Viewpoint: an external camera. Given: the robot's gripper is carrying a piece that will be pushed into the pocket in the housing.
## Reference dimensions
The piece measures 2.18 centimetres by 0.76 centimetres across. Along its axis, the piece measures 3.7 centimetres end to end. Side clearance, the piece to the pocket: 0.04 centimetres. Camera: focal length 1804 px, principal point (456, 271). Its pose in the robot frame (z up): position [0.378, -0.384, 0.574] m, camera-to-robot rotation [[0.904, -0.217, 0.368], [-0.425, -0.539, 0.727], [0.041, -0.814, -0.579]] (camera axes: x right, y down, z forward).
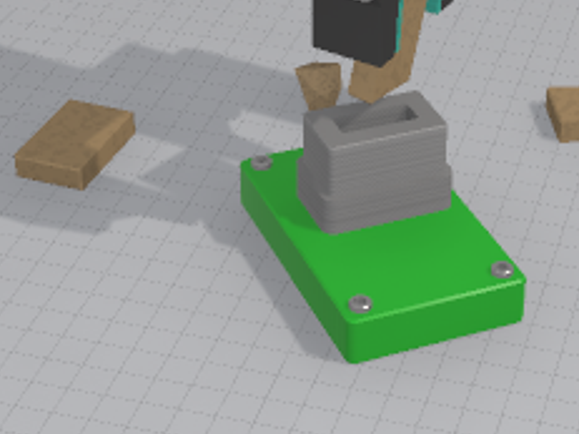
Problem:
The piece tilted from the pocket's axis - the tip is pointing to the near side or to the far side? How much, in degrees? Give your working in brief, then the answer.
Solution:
Tip at (378, 88)
10 mm back along its center line: (385, 55)
If it were straight, that would be at (378, 56)
The difference has a component of 1.3 px to the far side
At about 1.78 px/mm, that's 1.3 / 1.78 = 0.7 mm
Its back end leans asin(0.7 / 10) = 4° that way, so its tip points to the near side
=> near side, 4°
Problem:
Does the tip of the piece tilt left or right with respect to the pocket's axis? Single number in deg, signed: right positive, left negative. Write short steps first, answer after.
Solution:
Tip at (378, 88)
10 mm back along its center line: (385, 55)
If it were straight, that would be at (378, 56)
The difference has a component of 6.5 px right
At about 3.69 px/mm, that's 6.5 / 3.69 = 1.8 mm
Its back end leans asin(1.8 / 10) = 10° that way, so its tip points left
=> -10
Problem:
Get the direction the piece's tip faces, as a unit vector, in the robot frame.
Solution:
[-0.19, 0.00, -0.98]
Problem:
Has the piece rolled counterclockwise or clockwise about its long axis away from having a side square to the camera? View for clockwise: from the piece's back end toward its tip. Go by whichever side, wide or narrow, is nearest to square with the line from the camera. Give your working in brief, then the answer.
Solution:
Across its tip, its midline runs from (368, 84) to (388, 92)
Square to the camera, that would run from (367, 86) to (389, 91)
So it's rolled about 24° clockwise
=> clockwise
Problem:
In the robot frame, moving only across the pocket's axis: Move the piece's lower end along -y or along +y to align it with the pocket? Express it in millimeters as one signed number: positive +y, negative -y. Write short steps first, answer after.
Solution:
Move right ≈ -0.7 mm, along [0.92, -0.40, 0.00]
Move to the far side ≈ -5.0 mm, along [0.40, 0.92, 0.00]
y: -0.7 × -0.4 + -5.0 × 0.92 = -4.3 mm
=> -4.3
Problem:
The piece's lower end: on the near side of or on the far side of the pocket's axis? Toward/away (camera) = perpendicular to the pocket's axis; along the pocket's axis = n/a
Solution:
far side
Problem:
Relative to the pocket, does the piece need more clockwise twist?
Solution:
Yes.
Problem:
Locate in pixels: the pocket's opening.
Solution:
(375, 118)
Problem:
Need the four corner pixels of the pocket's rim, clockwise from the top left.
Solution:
(331, 118), (406, 103), (419, 118), (342, 133)
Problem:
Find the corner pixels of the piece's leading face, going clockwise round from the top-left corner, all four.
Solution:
(350, 95), (386, 73), (405, 82), (370, 104)
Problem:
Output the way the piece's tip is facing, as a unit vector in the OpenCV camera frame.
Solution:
[-0.21, 0.84, 0.50]
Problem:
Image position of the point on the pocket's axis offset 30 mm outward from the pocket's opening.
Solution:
(377, 20)
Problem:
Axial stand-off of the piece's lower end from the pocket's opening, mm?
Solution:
6.5 mm
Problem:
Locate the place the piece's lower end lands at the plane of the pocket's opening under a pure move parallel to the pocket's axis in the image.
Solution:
(377, 109)
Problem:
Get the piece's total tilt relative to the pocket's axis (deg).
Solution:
11°
